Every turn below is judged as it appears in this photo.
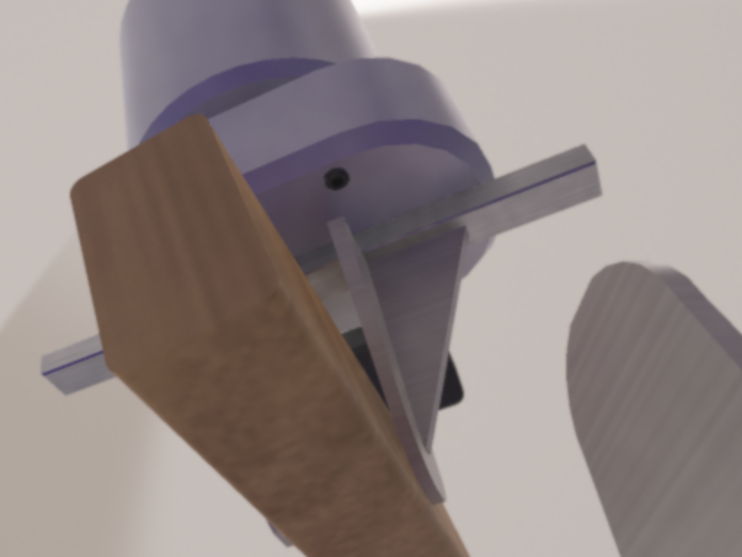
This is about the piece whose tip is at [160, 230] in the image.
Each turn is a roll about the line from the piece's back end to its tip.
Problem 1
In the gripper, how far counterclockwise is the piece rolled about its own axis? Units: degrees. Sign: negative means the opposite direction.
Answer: +8.1

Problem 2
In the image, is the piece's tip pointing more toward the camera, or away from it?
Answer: toward
